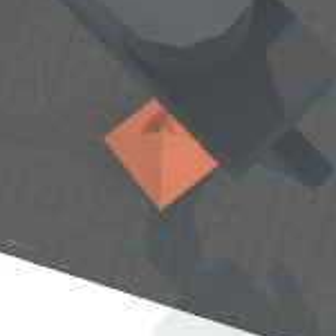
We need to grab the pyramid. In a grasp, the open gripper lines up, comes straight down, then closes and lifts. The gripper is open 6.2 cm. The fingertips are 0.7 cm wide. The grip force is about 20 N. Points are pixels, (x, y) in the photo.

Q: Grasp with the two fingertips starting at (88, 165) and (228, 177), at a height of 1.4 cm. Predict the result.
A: It slips out of the fingers as they lift.
